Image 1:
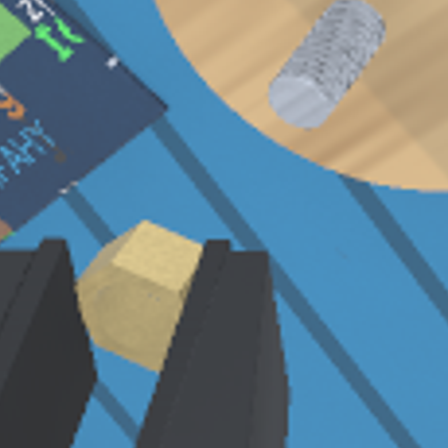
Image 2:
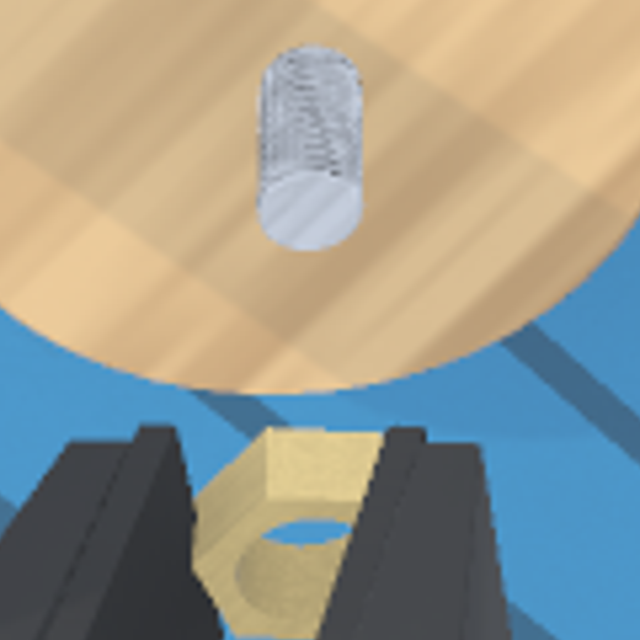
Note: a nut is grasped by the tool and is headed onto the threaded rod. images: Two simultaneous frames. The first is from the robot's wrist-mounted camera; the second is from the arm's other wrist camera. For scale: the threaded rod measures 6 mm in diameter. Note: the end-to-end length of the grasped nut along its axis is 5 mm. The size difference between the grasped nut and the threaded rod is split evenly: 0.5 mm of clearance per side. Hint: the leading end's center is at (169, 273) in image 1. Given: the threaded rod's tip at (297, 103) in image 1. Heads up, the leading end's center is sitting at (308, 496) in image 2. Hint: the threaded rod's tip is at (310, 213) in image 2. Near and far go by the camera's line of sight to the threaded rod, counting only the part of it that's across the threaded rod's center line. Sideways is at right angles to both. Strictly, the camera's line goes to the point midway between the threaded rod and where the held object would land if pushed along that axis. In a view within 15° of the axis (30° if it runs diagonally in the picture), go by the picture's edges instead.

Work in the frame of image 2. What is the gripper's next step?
It's lined up and straight, so guide it straight on.
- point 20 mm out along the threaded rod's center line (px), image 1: (182, 259)
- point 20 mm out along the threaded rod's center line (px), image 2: (308, 464)
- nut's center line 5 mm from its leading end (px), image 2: (308, 568)
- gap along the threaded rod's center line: 21.9 mm
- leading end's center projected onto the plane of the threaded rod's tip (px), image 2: (310, 218)
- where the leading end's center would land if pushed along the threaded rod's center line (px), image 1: (297, 100)
